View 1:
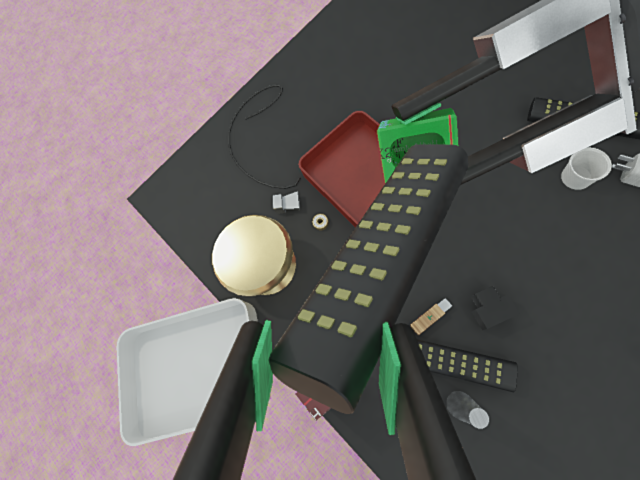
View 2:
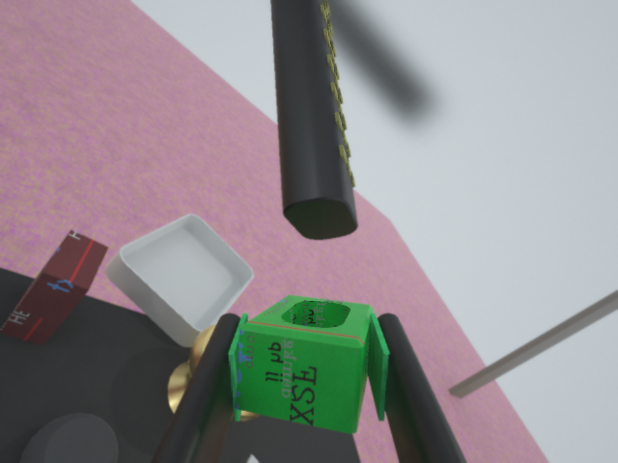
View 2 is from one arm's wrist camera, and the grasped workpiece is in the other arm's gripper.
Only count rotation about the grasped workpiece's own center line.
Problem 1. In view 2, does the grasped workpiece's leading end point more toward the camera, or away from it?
Toward
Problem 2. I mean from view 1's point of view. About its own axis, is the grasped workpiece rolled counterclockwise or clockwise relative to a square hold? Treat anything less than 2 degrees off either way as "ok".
Counterclockwise
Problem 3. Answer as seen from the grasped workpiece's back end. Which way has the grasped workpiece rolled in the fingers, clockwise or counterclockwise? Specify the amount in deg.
19 degrees counterclockwise
